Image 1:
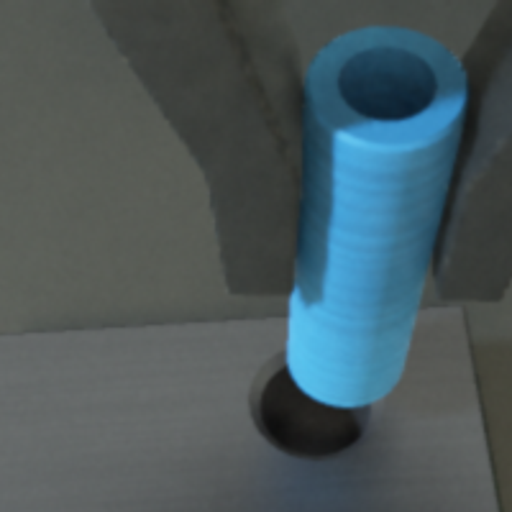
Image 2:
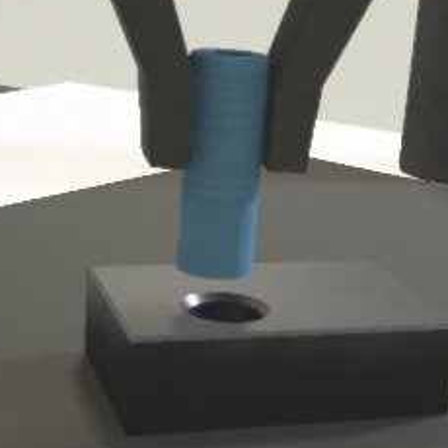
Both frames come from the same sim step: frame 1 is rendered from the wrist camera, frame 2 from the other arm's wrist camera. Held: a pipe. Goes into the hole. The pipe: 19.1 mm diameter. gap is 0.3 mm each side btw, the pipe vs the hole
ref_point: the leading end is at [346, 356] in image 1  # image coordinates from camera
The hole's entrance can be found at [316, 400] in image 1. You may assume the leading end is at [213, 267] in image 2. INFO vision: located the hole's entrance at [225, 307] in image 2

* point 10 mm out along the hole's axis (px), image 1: [320, 367]
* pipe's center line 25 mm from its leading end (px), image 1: [361, 252]
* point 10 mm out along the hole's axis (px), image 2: [228, 270]
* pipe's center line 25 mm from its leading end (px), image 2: [221, 170]
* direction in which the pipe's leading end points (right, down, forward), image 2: [-0.07, 0.94, 0.34]
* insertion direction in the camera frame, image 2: [-0.07, 0.94, 0.34]
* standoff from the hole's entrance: 0.0111 m
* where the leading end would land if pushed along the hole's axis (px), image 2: [210, 308]
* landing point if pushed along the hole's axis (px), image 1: [340, 393]

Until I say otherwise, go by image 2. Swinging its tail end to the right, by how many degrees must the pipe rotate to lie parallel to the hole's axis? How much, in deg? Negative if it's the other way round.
0

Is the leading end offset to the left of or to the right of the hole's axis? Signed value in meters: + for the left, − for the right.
0.0038

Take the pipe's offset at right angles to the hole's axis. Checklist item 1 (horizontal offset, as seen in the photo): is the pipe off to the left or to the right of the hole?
Left

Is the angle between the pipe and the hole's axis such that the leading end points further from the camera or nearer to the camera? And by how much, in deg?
0°

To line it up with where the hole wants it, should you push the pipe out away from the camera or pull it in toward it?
Push out

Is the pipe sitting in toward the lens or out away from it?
in
